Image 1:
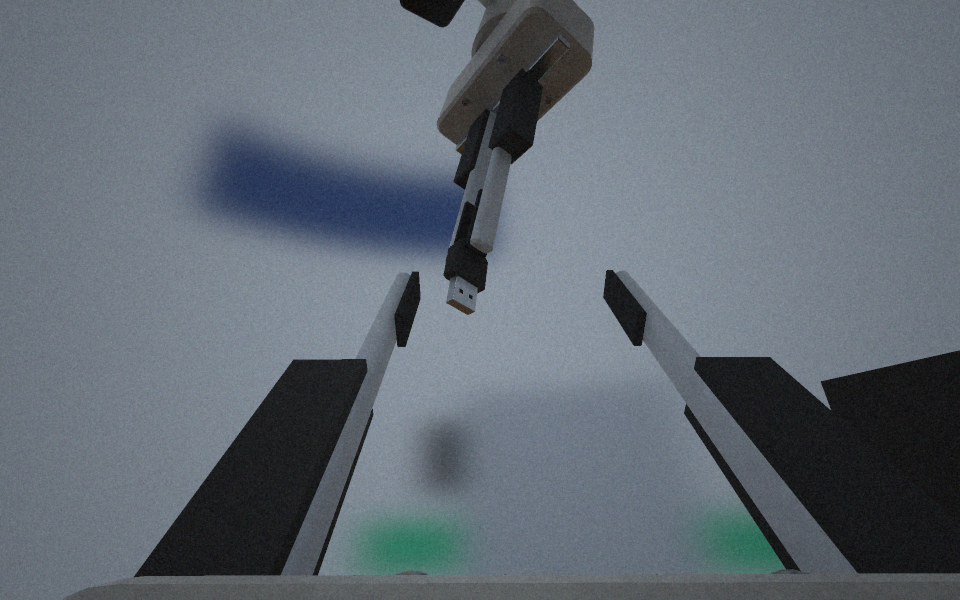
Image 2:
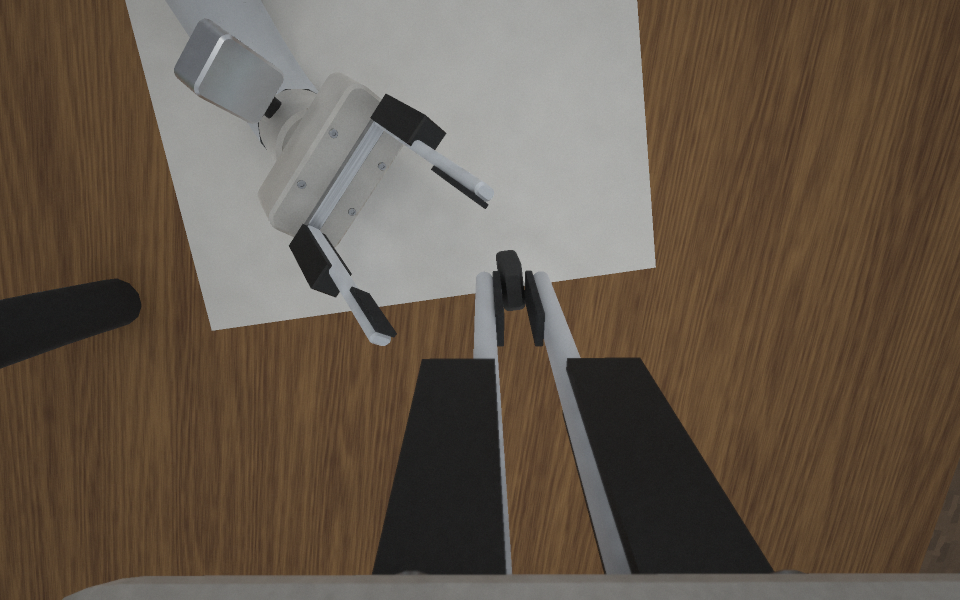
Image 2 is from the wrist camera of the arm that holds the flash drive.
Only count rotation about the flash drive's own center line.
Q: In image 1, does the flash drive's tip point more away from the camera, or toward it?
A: toward
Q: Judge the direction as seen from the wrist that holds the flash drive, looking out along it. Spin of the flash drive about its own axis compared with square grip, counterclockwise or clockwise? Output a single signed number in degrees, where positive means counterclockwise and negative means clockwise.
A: 7
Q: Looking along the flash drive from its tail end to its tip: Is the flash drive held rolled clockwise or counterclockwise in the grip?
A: counterclockwise
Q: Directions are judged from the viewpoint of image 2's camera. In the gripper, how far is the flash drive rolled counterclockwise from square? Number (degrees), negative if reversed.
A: 7
